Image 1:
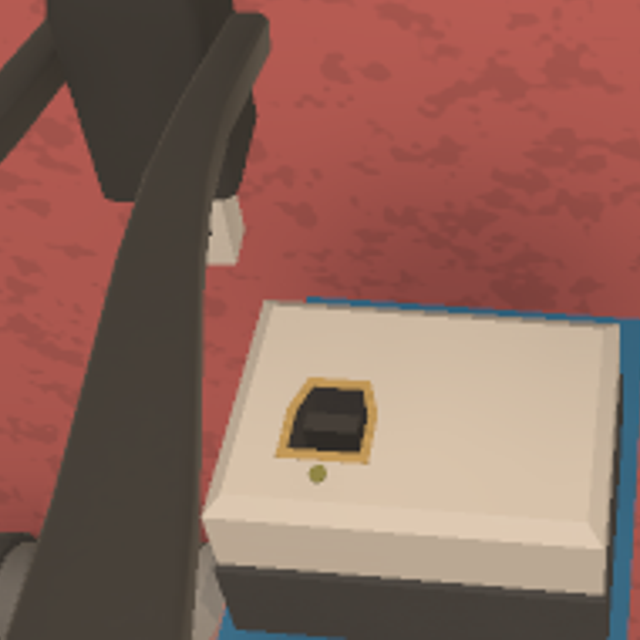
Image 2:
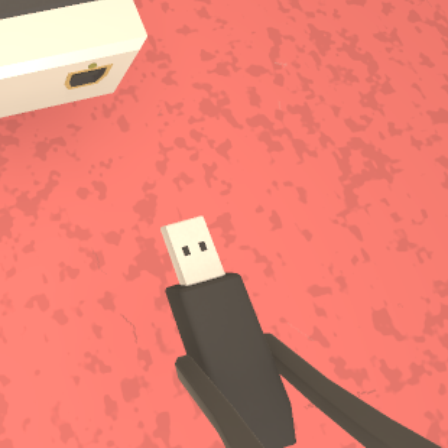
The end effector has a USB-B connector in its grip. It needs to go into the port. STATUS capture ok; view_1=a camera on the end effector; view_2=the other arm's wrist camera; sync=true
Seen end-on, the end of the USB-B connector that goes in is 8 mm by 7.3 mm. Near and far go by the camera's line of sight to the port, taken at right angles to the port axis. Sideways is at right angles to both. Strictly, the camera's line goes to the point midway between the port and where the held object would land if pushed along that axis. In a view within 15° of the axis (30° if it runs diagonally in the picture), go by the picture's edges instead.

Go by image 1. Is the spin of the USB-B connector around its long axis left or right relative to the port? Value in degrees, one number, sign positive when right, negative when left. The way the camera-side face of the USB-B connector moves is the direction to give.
5
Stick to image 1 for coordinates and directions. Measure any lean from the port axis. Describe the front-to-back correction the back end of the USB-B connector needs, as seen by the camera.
Leaning toward the camera
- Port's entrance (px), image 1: x=330, y=419
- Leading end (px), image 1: x=204, y=236
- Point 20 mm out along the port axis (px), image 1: x=309, y=323
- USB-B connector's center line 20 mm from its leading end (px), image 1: x=167, y=97
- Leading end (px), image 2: x=178, y=222
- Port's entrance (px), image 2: x=86, y=77
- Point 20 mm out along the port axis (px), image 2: x=113, y=156
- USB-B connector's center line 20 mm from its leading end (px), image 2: x=215, y=322
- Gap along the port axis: 37 mm
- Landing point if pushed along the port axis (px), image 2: x=120, y=67
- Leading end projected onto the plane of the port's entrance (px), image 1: x=258, y=427
